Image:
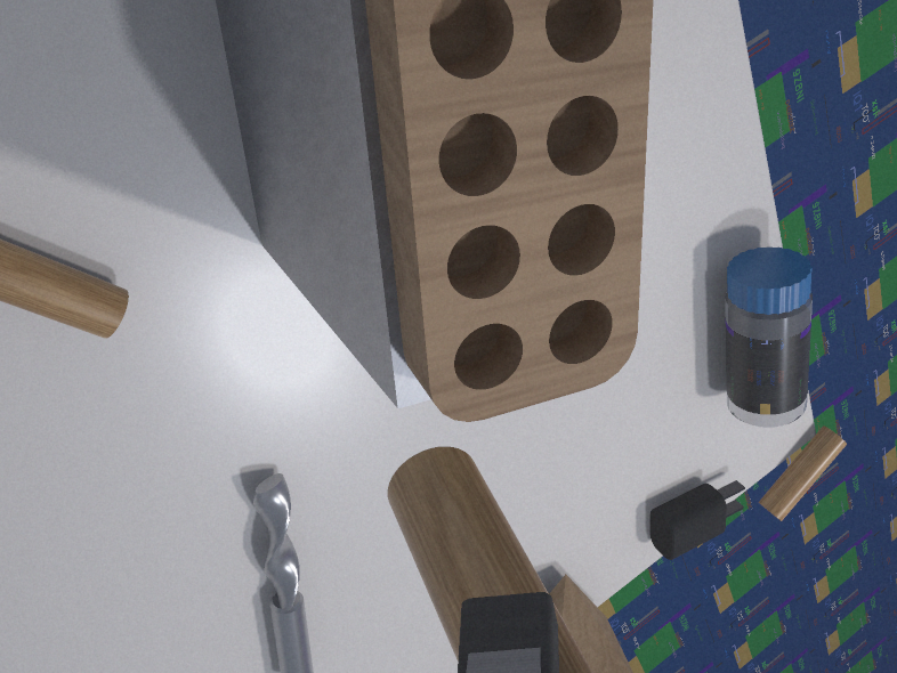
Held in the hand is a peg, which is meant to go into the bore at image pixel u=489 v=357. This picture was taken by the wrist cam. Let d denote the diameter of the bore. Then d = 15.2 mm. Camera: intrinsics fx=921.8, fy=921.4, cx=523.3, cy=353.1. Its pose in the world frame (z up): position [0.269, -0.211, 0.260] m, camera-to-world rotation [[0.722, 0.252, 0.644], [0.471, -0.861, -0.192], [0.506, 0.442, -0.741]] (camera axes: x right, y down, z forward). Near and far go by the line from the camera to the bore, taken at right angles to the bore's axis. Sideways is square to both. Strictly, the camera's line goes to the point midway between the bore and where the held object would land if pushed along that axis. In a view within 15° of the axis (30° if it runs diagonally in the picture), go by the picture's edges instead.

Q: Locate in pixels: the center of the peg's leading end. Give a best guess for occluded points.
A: (432, 483)
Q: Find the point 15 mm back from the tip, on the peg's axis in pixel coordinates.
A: (465, 549)
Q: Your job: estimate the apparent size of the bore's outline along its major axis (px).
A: 75
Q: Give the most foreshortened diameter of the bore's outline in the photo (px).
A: 58
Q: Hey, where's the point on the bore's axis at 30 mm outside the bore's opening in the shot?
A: (557, 436)
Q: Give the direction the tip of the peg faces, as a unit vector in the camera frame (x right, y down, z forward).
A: [-0.39, -0.54, 0.74]
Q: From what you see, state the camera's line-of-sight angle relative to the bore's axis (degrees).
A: 38
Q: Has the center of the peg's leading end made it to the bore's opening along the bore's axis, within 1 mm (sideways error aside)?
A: No
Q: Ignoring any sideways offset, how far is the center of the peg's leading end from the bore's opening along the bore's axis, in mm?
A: 37.0 mm
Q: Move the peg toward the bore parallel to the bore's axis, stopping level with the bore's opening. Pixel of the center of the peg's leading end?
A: (363, 371)
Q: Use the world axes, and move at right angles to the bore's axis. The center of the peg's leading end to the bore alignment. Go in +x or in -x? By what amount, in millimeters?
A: 23.6 mm +x
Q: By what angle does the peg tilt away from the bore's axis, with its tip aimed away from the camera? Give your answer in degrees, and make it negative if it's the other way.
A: -3
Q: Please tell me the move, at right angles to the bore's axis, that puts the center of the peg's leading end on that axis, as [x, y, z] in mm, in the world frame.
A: [23.6, 11.2, 2.2]
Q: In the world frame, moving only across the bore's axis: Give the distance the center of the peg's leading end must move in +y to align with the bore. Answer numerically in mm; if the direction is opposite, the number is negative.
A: +11.2
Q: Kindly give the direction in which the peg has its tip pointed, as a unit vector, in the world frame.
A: [0.06, 0.14, -0.99]
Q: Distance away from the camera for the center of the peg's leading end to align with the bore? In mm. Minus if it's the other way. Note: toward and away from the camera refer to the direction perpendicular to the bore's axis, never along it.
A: +15.2
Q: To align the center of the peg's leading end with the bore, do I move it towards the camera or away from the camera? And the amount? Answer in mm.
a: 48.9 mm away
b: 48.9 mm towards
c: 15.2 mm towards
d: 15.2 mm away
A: d
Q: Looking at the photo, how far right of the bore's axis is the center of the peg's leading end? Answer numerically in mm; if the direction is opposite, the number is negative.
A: -21.4
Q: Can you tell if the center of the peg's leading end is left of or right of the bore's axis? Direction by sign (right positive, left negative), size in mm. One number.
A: -21.4
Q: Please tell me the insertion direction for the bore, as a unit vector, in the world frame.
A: [0.07, 0.05, -1.00]
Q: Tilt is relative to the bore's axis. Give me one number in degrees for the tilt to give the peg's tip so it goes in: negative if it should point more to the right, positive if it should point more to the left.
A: +4°
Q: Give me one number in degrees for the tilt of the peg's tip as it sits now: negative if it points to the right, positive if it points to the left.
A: -4°
